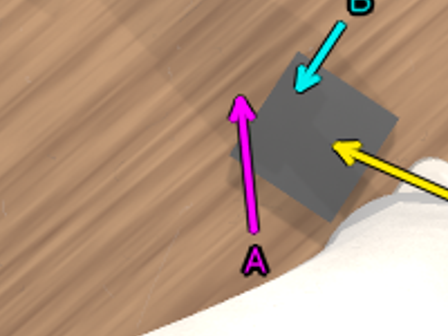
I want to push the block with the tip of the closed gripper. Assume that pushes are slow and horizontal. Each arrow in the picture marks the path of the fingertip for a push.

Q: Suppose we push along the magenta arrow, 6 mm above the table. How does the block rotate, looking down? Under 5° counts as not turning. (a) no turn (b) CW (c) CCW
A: b
